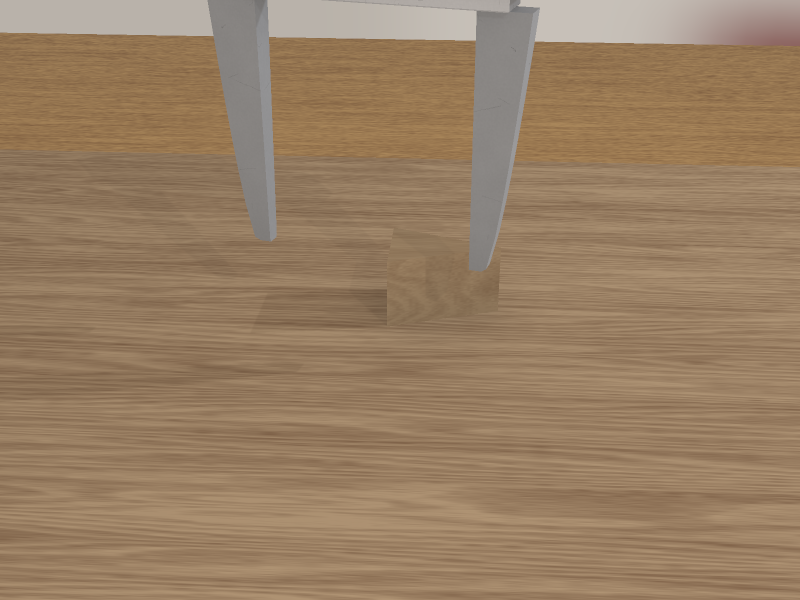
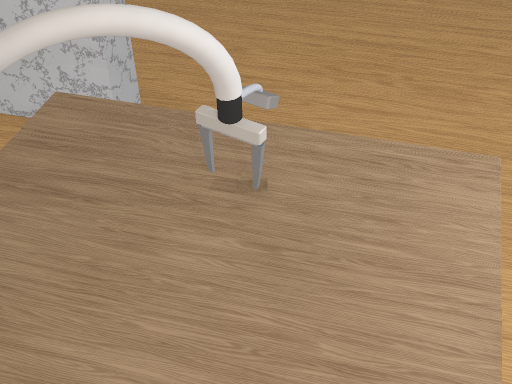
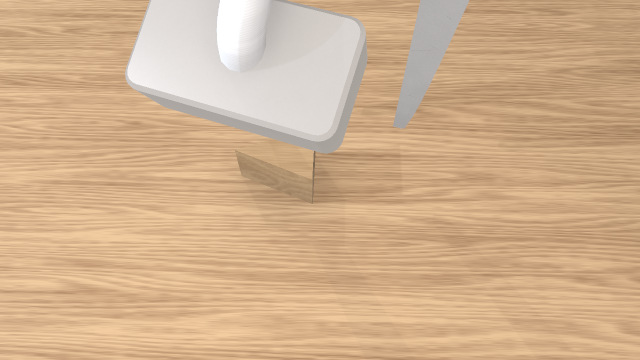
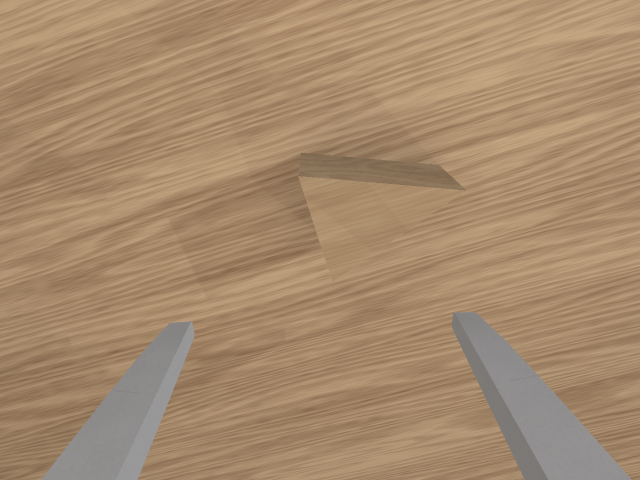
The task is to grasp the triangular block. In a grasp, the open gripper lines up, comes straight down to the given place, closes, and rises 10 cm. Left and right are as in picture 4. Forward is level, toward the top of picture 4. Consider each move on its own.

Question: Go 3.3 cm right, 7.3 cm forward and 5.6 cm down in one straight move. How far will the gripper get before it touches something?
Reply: About 7.0 cm

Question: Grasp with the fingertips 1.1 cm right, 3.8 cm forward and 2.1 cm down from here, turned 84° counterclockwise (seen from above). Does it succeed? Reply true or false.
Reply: true

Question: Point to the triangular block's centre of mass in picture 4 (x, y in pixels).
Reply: (360, 202)

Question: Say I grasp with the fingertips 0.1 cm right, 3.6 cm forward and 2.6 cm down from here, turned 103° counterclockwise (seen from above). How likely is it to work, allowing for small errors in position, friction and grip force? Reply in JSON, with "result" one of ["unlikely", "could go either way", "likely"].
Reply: {"result": "likely"}

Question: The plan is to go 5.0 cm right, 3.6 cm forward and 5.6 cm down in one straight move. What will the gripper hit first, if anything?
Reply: The table

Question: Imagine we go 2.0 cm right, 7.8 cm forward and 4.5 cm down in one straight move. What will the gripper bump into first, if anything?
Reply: The table

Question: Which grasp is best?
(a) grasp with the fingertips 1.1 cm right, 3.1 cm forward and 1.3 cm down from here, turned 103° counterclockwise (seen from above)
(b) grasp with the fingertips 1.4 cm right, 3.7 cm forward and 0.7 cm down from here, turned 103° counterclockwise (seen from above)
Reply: (a)

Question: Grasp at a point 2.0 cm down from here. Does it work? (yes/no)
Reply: no

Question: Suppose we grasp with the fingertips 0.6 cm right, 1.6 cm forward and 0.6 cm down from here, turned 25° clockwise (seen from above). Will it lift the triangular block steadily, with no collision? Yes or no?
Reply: No
